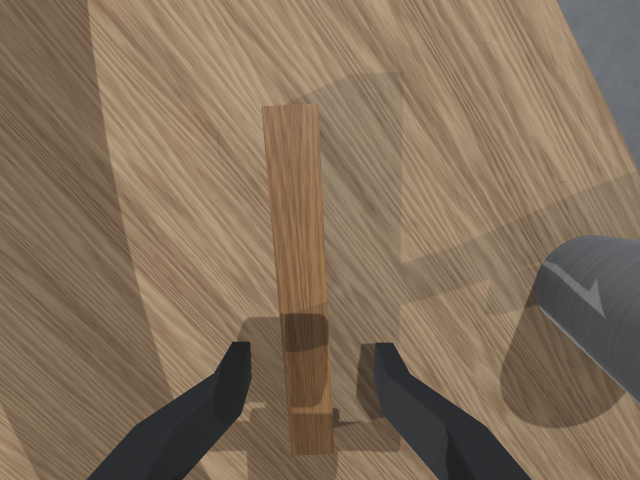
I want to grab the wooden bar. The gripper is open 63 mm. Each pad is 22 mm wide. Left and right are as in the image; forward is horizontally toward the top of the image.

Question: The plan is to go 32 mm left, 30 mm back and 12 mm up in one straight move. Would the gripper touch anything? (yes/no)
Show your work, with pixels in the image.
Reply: Path of the gripper's tip: (312, 361) to (248, 428)
Height above the table: 30 mm to 42 mm
Nothing is in the way.
Answer: no
